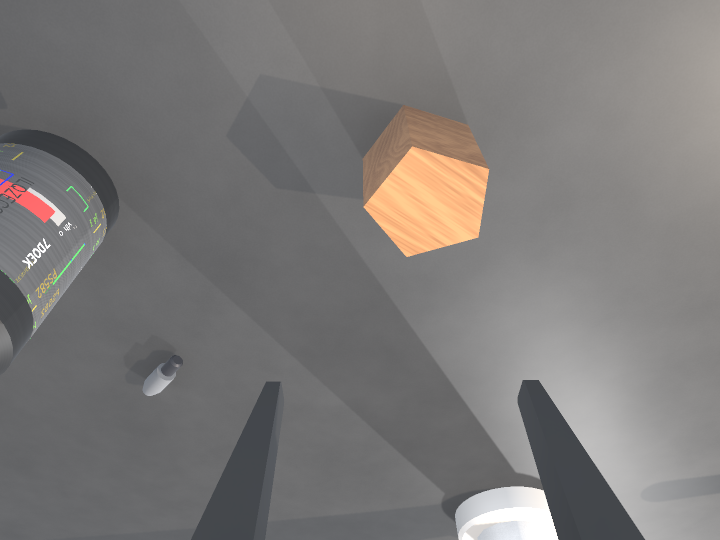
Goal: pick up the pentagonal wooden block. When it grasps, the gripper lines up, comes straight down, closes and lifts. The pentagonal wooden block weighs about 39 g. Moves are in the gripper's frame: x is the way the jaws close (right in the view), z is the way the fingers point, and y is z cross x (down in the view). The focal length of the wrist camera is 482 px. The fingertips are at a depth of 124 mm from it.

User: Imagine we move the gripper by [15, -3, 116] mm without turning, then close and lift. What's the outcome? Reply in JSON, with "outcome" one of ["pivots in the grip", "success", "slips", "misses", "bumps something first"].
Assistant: {"outcome": "success"}

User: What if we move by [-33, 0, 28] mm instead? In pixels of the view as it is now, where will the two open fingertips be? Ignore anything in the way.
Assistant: [187, 316] and [387, 314]

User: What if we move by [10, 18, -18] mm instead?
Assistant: [322, 495] and [567, 493]
